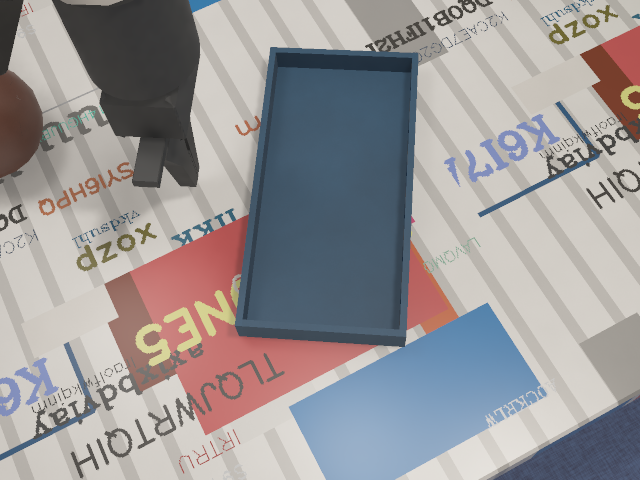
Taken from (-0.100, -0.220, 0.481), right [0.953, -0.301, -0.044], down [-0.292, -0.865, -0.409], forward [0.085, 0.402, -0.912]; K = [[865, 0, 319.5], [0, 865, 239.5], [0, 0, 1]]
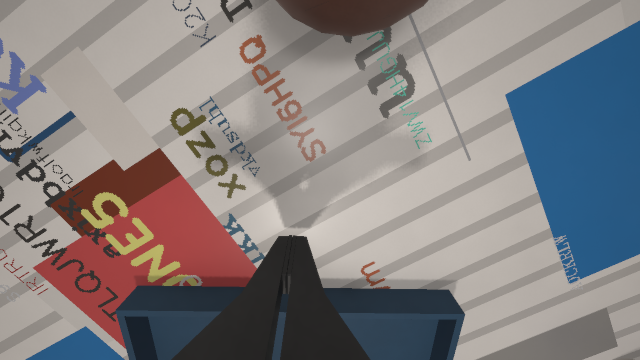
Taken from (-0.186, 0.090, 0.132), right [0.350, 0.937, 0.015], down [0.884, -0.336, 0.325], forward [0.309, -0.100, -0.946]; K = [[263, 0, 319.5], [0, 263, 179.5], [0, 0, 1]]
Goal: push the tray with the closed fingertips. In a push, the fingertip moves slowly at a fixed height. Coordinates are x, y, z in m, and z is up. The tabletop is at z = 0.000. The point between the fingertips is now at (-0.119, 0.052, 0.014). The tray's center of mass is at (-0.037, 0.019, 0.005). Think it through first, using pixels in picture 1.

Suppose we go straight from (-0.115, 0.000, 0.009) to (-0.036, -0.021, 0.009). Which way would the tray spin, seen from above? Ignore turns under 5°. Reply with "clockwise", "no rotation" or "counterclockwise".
Center of mass: (333, 190)
Path: (219, 250) to (355, 243)
Looking along the push, its line passes 0.038 m right of the center of mass.
Pushing on the right turns it counterclockwise.
Answer: counterclockwise
